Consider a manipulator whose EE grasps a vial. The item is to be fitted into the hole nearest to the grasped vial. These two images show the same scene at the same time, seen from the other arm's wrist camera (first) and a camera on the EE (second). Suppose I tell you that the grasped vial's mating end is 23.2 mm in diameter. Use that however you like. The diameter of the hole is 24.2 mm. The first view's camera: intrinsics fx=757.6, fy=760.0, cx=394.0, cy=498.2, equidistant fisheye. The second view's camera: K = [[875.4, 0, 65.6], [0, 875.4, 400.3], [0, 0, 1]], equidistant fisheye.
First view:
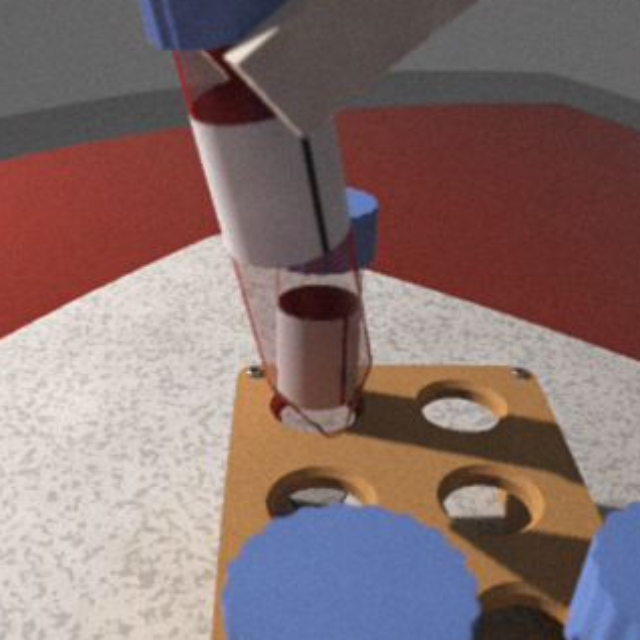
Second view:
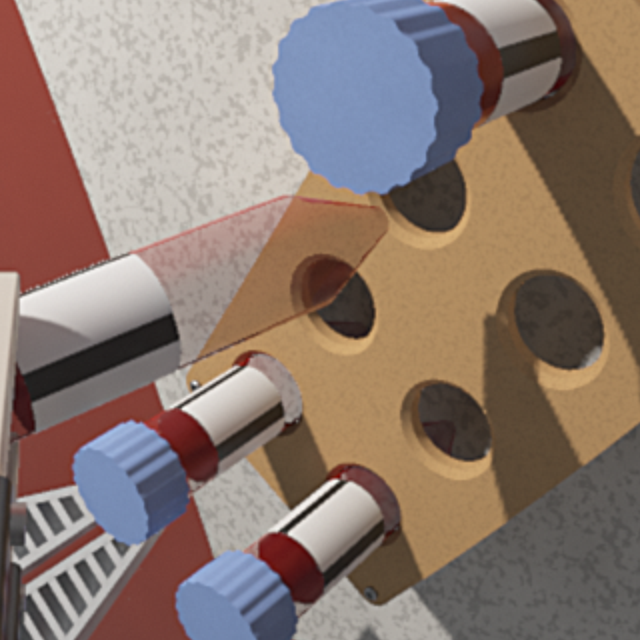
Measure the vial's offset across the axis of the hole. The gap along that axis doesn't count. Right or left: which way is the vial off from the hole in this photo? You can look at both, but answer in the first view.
It's off to the right.
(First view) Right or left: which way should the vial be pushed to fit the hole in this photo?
It should be pushed to the left.
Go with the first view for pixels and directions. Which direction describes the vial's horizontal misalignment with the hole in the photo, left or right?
Right
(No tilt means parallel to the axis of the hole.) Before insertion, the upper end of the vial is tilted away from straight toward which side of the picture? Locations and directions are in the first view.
Left
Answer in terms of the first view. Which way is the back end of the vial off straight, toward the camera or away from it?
Toward the camera, by 12.9°.
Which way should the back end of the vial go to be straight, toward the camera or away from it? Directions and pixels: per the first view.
Away from the camera, by 12.9°.
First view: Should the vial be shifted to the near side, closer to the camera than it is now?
Yes
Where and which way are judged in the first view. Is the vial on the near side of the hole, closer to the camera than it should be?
No
